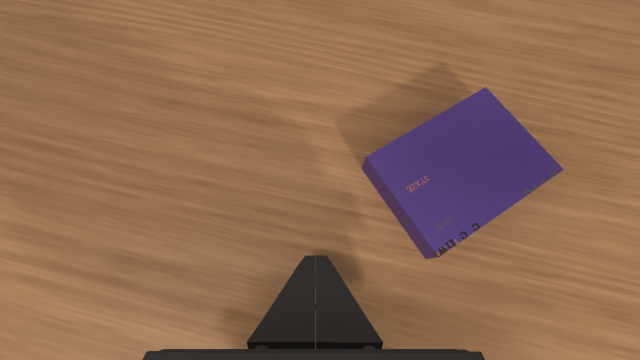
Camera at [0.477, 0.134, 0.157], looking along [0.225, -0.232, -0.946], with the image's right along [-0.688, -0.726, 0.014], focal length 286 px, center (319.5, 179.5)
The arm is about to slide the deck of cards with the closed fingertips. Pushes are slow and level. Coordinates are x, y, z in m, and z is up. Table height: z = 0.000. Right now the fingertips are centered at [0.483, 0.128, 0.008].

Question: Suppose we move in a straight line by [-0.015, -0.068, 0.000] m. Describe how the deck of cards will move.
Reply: It slides along with almost no turn.
